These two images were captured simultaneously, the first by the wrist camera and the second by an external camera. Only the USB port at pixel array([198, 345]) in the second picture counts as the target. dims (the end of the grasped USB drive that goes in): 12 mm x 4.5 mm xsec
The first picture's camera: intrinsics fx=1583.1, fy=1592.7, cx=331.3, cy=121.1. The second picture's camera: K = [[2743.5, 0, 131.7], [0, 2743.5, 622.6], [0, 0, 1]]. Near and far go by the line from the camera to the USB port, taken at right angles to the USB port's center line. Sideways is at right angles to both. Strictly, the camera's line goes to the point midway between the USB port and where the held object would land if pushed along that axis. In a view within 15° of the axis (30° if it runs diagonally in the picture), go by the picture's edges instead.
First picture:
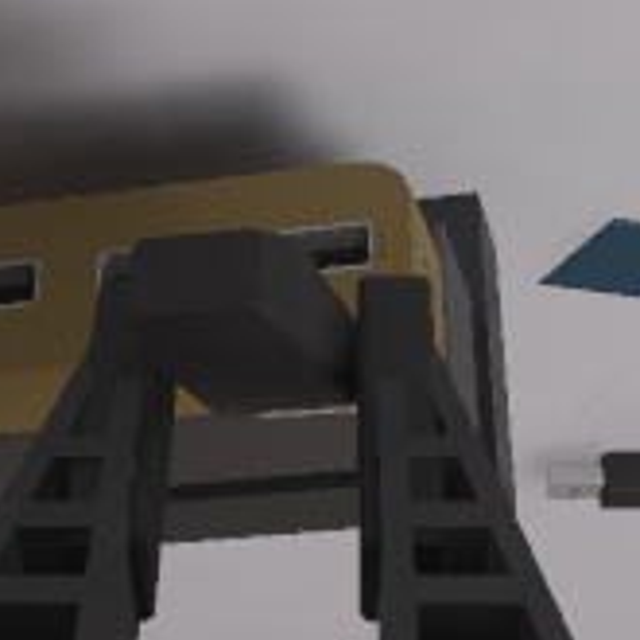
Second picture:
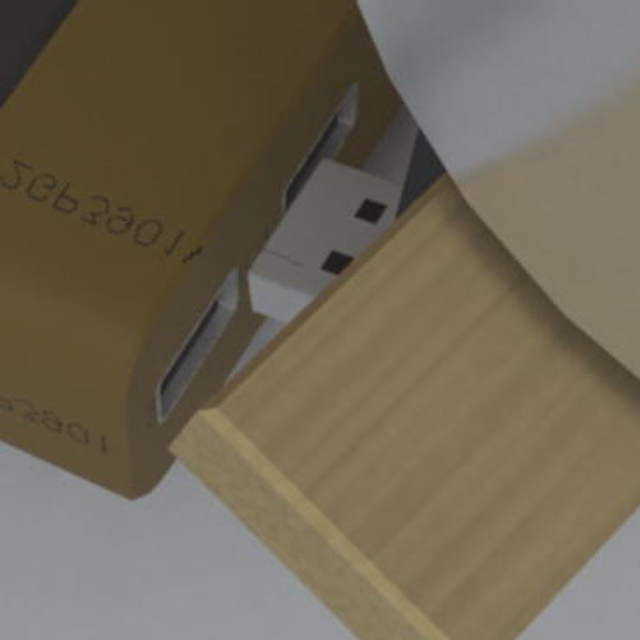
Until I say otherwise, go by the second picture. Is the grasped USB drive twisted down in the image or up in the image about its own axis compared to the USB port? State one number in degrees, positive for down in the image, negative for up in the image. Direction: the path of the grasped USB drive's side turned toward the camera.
-1
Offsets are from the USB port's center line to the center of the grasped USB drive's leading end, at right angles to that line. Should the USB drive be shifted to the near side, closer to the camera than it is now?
No
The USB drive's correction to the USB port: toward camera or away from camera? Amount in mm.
Away from camera, 19 mm.
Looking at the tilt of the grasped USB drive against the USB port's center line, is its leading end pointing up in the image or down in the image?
Down
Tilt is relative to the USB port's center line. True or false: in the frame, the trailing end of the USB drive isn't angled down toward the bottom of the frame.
True
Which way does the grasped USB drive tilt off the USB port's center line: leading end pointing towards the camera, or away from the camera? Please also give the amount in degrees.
Away, 4 deg
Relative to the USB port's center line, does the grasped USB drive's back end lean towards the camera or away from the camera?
Towards
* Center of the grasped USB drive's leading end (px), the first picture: (312, 394)
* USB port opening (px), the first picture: (317, 249)
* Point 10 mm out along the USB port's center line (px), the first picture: (298, 214)
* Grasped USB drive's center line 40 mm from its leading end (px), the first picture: (208, 285)
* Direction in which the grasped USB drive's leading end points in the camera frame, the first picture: [0.22, 0.39, 0.89]
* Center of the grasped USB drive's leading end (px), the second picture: (285, 232)
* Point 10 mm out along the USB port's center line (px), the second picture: (308, 392)
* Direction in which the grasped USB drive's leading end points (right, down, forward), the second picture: [-0.86, -0.36, 0.35]
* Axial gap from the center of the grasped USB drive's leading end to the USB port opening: 8 mm
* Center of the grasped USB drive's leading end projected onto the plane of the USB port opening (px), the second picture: (184, 190)
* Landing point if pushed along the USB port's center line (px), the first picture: (328, 418)
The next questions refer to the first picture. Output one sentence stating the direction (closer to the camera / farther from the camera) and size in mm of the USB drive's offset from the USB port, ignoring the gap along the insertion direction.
The USB drive is 19 mm closer to the camera.
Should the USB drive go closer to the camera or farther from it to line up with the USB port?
Farther
